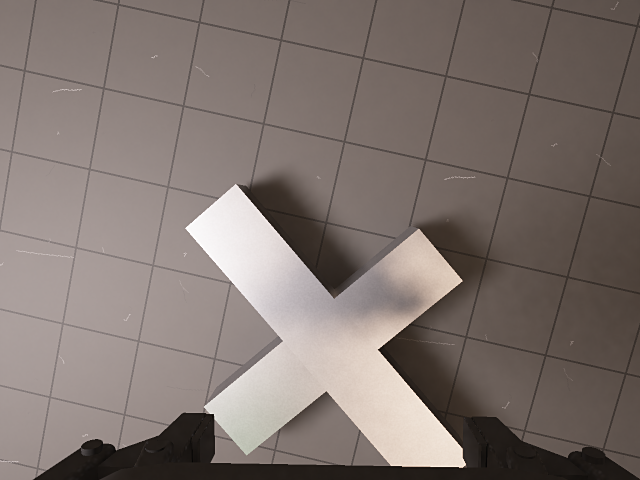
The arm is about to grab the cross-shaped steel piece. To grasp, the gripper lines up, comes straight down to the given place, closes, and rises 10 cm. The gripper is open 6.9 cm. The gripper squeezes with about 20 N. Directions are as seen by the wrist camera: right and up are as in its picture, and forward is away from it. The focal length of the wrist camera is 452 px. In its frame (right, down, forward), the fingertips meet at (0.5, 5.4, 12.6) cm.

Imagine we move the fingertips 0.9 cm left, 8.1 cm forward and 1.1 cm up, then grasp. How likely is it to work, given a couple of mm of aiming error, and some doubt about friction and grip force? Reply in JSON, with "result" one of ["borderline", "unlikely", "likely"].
{"result": "unlikely"}

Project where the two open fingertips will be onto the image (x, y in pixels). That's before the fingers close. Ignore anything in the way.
(236, 335) and (386, 336)

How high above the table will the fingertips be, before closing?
0.7 cm

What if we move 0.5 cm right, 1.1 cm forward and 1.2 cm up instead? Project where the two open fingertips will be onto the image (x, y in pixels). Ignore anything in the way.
(238, 377) and (467, 379)

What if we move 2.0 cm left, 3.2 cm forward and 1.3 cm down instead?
(180, 429) and (376, 432)

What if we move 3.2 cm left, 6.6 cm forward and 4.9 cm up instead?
(176, 252) and (337, 252)
